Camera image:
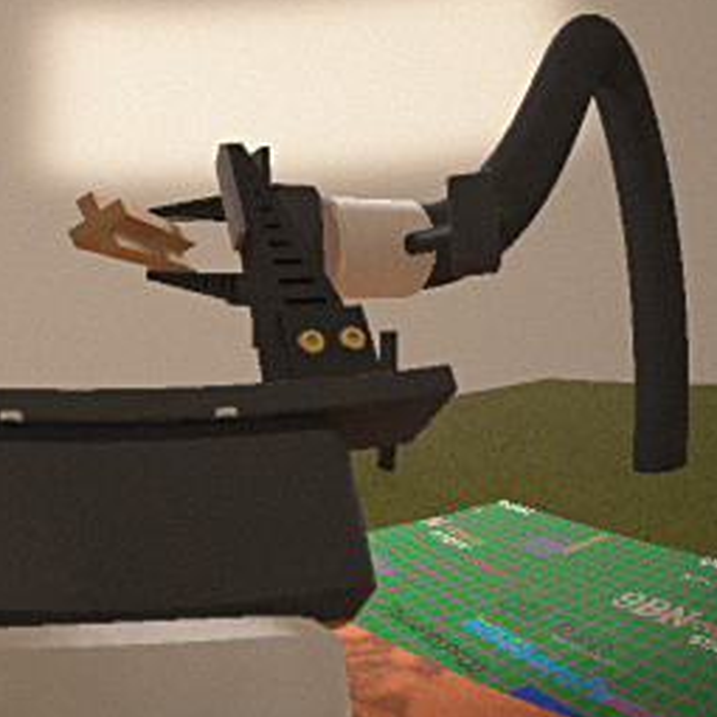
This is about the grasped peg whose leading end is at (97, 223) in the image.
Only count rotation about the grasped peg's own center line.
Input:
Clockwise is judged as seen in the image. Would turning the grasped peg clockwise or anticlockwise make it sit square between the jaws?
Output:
Clockwise
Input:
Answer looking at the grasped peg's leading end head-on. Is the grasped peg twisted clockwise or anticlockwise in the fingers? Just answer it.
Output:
Anticlockwise
